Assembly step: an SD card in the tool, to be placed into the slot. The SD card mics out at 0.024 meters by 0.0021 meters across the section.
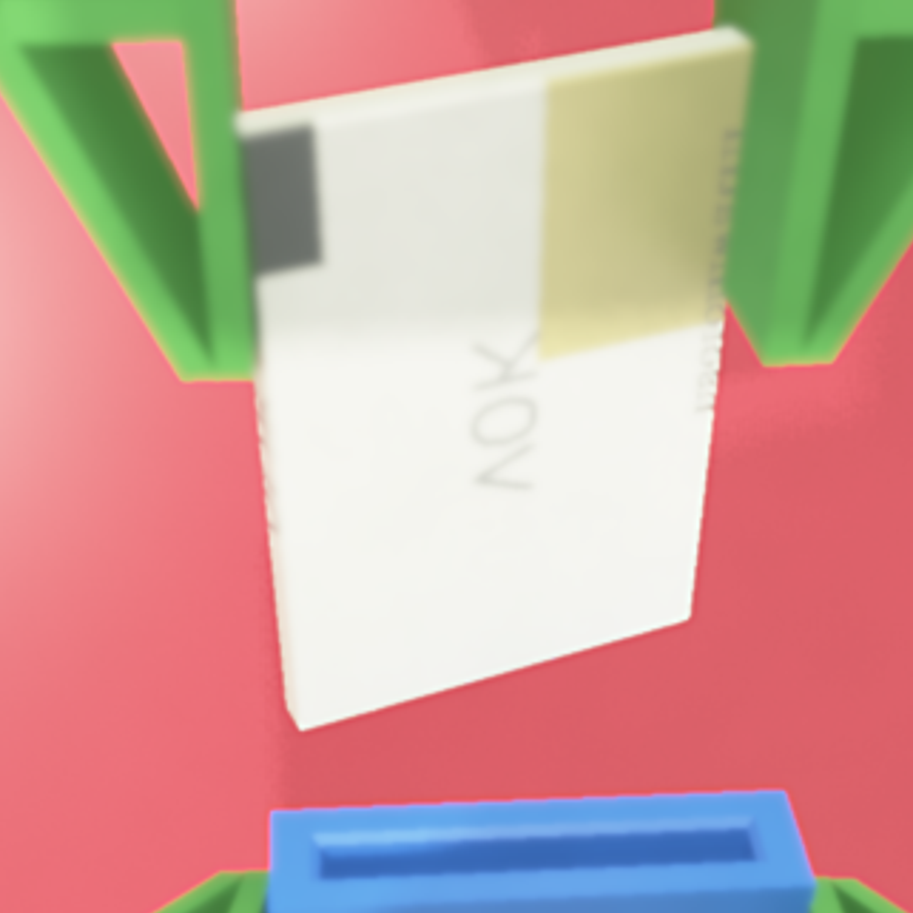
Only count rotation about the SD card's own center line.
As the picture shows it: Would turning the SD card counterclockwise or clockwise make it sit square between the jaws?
Clockwise
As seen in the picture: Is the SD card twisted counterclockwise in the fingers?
Yes
